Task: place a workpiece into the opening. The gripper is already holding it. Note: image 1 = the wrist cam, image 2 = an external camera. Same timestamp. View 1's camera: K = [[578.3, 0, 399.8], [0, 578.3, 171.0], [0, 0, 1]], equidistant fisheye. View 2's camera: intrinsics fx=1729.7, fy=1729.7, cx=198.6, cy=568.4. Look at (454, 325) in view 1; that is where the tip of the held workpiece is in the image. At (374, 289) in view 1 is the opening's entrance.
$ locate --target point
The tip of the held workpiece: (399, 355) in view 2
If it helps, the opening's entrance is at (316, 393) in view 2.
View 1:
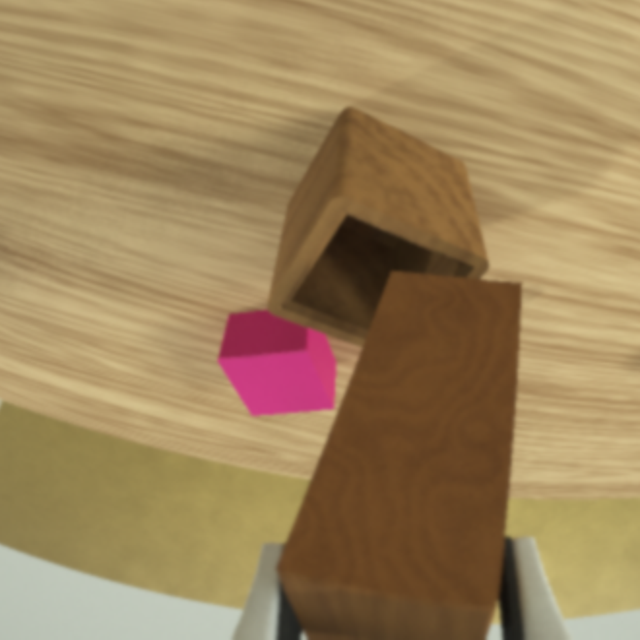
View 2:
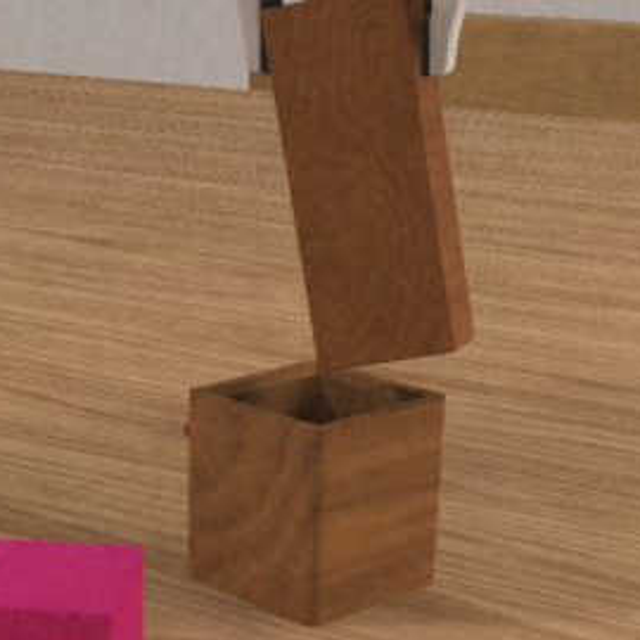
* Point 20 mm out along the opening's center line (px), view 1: (374, 346)
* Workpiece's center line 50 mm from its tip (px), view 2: (365, 138)
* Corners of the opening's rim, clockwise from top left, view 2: (216, 390), (315, 367), (418, 395), (318, 422)
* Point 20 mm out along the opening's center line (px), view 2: (319, 311)
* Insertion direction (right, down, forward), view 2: [-0.01, 0.93, 0.37]
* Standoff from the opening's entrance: 11.7 mm
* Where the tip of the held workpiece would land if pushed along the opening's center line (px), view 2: (396, 403)
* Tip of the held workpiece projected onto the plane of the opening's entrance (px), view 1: (449, 294)

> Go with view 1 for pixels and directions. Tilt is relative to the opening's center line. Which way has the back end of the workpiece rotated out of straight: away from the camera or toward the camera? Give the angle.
Toward the camera, 8°

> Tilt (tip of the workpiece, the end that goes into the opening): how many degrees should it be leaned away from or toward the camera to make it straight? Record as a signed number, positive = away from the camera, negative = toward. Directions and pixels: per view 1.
-8°

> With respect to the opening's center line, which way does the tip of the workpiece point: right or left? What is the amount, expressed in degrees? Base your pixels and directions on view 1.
Right, 13°

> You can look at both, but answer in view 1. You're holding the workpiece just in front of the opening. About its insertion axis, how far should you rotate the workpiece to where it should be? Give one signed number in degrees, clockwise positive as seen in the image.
+32°

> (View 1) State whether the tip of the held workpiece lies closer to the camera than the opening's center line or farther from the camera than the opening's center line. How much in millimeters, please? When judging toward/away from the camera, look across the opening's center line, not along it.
Farther, 3.9 mm

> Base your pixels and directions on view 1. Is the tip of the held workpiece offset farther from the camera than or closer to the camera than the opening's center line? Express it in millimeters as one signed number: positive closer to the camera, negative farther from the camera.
-3.9

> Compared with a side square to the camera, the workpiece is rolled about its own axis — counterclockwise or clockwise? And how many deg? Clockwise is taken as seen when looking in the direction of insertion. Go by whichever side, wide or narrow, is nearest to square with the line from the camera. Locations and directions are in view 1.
Counterclockwise, 6°

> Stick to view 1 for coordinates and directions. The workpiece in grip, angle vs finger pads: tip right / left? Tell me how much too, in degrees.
Right, 12°

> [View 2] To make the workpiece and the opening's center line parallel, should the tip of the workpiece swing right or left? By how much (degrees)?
Left, 11°

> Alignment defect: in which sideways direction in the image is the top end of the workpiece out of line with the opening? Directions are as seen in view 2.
Left

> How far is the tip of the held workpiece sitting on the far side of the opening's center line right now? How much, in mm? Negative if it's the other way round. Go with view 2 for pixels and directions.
-6.8

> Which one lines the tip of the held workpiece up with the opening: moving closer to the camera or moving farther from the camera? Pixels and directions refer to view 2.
Farther
